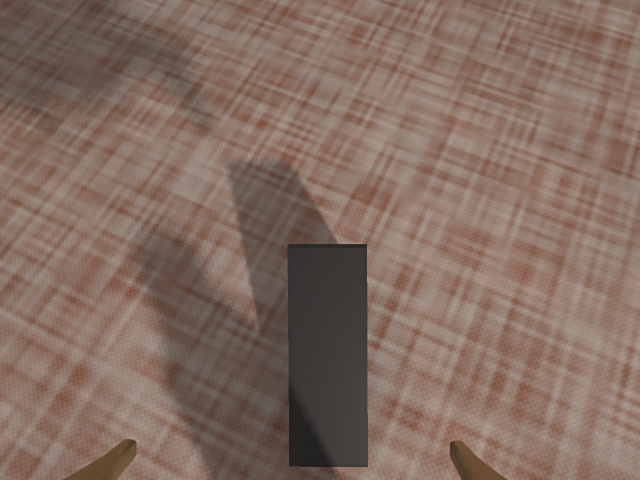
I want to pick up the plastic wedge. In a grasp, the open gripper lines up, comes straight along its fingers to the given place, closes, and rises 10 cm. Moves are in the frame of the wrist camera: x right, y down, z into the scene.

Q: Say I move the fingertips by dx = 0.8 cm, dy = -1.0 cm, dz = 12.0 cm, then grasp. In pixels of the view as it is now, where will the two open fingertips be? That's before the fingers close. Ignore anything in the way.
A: [240, 327] and [403, 327]

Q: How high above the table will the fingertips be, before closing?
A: 0.9 cm

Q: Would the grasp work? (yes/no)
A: yes

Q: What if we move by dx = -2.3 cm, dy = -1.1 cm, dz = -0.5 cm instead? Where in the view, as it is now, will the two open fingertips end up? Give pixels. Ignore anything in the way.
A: [34, 412] and [359, 413]

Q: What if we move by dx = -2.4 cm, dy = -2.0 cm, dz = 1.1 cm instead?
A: [62, 357] and [349, 357]
